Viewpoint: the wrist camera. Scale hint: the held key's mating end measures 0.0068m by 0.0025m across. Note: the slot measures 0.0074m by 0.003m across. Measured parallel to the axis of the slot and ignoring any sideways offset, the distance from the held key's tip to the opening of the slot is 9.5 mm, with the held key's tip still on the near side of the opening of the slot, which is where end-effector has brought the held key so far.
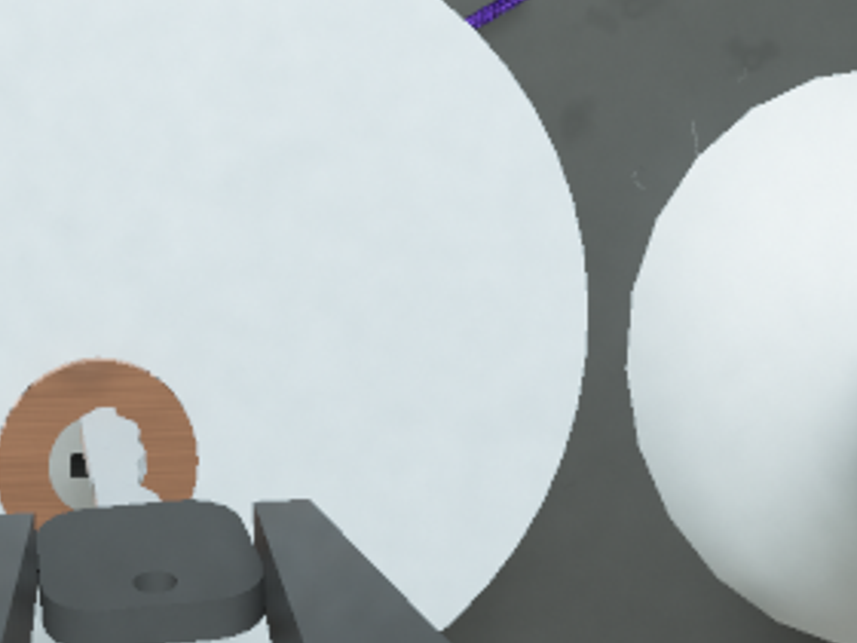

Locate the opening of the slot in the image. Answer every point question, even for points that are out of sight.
(97, 464)

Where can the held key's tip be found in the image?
(105, 417)

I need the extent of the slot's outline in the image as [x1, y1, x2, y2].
[69, 451, 125, 477]

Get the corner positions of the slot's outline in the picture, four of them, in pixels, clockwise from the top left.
(69, 453), (125, 451), (125, 475), (69, 477)

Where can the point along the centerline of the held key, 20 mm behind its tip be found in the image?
(123, 484)

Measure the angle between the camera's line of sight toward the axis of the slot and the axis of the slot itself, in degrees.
19

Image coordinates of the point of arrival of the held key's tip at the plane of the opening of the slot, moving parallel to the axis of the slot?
(98, 396)

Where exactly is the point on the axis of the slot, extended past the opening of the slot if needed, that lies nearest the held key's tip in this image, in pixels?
(104, 490)

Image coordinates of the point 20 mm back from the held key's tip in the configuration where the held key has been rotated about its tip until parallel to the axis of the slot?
(123, 471)

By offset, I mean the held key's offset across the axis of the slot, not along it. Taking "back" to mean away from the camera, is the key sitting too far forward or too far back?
too far forward

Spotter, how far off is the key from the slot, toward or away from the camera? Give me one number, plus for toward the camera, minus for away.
+8.4 mm

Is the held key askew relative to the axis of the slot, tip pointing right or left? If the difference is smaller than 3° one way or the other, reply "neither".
neither

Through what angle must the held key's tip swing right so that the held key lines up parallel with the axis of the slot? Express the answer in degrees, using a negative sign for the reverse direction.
-1

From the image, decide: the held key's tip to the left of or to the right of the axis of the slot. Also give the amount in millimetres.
2.7 mm right

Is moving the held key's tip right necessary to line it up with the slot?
No

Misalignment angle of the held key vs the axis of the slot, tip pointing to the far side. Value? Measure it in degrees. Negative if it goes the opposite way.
-4

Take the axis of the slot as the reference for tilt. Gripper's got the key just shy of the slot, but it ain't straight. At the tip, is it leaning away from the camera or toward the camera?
Toward
